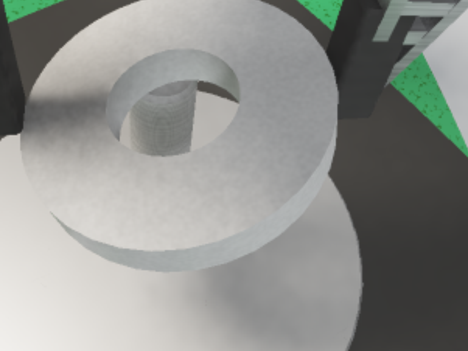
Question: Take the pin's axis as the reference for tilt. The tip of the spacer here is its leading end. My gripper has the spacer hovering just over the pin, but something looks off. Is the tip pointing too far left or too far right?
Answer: Too far right.

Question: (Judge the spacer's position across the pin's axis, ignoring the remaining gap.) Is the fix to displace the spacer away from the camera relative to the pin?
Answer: Yes

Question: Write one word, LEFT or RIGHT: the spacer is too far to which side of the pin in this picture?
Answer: RIGHT

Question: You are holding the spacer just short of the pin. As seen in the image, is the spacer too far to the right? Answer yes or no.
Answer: Yes
